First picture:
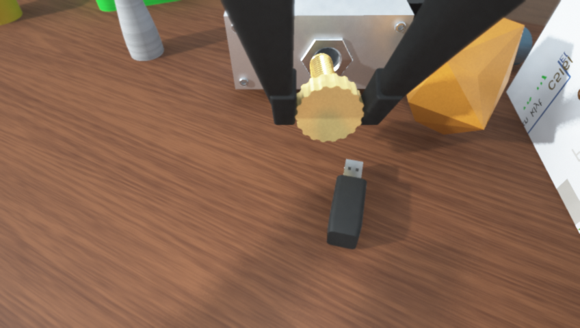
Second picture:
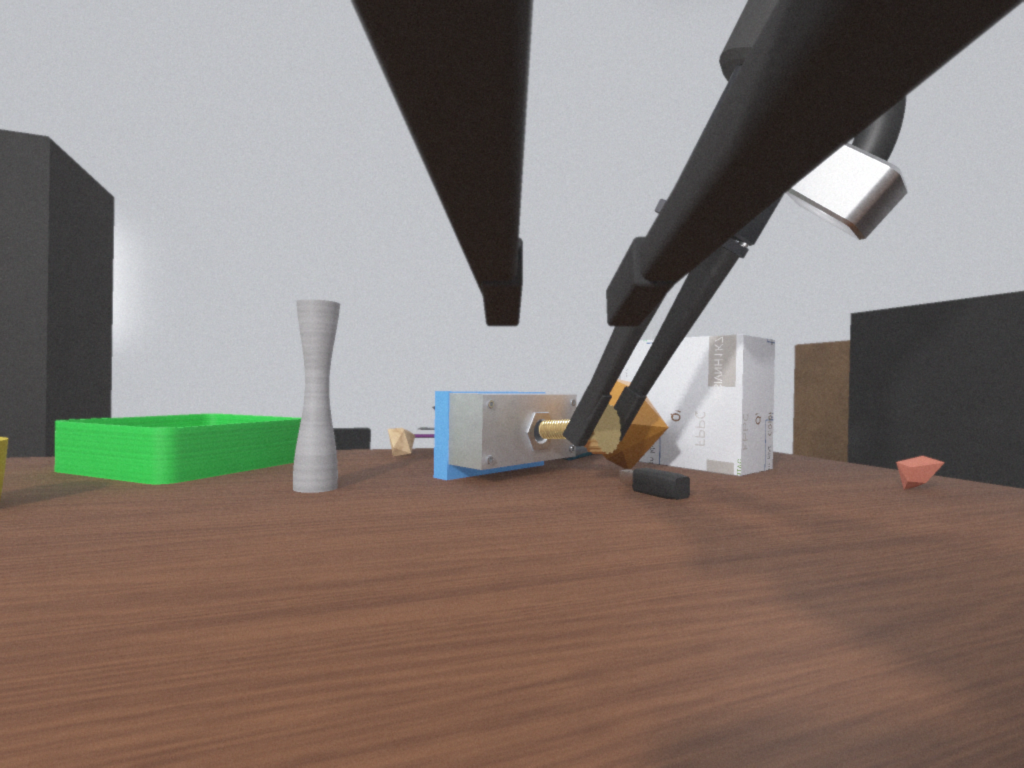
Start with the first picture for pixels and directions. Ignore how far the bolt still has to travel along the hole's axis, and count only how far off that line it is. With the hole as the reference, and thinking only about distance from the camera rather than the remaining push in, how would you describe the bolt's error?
Closer to the camera than the target
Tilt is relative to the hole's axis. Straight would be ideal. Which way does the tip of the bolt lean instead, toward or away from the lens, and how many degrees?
Away from the lens, 4.9°
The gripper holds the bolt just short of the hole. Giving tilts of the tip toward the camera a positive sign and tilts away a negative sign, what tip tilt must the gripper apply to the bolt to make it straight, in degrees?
+4.9°
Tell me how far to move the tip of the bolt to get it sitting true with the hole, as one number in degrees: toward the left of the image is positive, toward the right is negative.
-1.7°
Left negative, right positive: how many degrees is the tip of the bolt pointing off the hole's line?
-1.7°
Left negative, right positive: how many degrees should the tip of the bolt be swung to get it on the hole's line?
1.7°
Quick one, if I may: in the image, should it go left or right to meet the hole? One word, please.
right
